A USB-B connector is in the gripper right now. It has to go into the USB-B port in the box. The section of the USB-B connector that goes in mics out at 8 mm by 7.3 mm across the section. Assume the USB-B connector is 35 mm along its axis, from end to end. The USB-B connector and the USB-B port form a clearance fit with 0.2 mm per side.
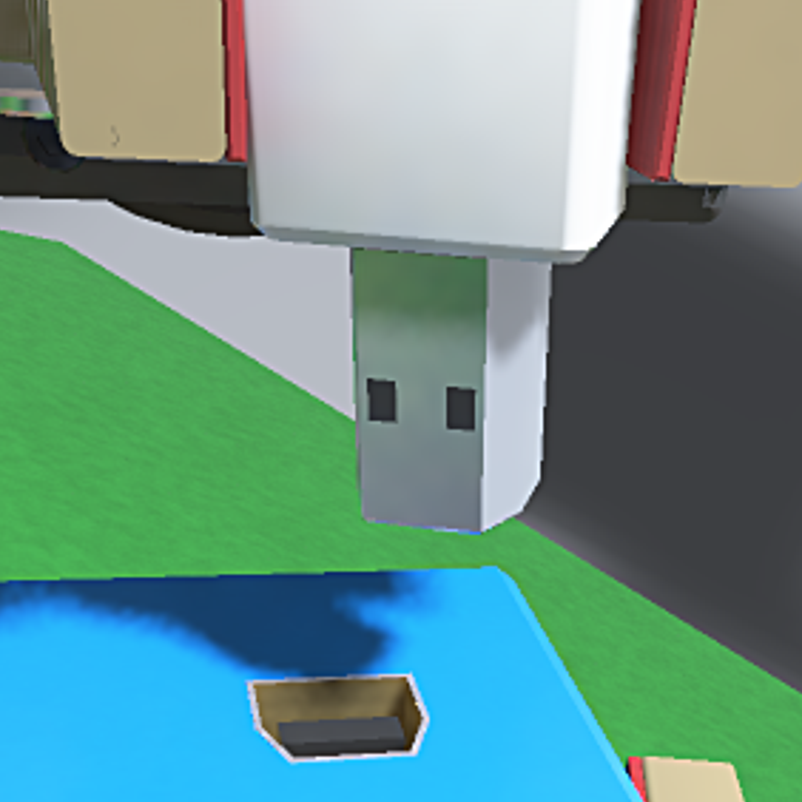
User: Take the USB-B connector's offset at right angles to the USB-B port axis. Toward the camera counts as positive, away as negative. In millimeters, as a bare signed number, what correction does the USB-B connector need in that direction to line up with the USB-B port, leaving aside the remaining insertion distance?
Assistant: 0.9
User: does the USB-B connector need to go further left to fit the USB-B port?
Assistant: yes
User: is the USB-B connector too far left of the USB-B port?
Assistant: no
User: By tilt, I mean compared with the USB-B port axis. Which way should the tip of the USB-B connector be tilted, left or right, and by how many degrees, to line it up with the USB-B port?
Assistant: Left, 3 degrees
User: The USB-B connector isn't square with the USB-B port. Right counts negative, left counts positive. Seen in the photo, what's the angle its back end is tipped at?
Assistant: 3°
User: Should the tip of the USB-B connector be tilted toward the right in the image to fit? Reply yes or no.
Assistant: no
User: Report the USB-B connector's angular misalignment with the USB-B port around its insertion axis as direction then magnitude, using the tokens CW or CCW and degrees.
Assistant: CW 27
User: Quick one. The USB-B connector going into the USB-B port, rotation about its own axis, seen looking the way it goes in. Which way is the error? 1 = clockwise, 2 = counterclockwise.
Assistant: 1
